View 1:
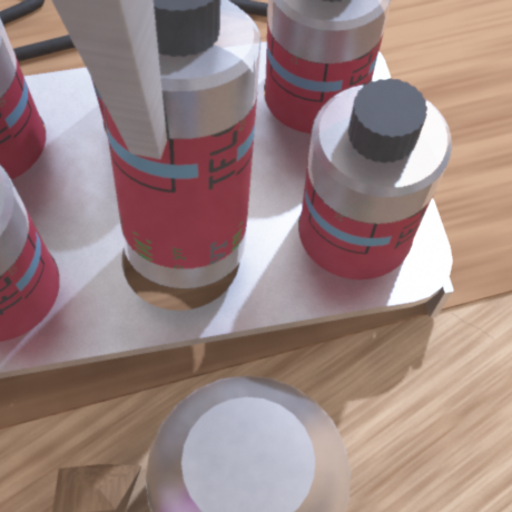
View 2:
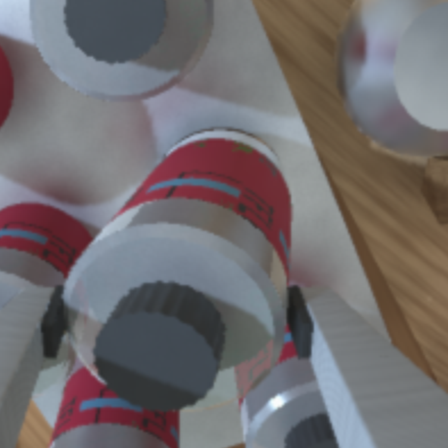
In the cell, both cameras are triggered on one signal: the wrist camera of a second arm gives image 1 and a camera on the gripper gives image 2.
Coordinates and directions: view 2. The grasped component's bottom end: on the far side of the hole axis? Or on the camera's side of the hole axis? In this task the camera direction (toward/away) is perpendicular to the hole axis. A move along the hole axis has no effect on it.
camera's side
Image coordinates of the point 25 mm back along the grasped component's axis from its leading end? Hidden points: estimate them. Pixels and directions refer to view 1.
(183, 192)
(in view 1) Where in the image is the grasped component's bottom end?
(185, 243)
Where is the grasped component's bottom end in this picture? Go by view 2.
(222, 195)
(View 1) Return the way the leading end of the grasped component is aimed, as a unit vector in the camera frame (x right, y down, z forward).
[-0.05, 0.55, 0.83]
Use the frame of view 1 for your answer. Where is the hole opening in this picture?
(181, 256)
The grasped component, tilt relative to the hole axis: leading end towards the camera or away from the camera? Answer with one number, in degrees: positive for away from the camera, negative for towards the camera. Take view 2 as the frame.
2.8
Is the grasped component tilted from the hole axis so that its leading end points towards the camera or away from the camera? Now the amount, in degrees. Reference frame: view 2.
2.8° away
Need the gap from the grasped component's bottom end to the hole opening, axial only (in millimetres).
10.4
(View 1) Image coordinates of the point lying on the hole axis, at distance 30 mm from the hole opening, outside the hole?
(173, 211)
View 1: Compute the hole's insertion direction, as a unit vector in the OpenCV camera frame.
[0.00, 0.39, 0.92]
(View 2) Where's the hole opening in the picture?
(220, 192)
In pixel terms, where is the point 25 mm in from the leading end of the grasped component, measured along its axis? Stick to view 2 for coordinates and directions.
(211, 224)
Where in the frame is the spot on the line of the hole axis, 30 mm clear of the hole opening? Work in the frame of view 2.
(227, 226)
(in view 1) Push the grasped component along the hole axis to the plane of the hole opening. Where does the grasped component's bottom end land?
(187, 257)
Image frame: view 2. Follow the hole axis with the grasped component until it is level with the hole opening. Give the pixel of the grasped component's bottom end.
(219, 185)
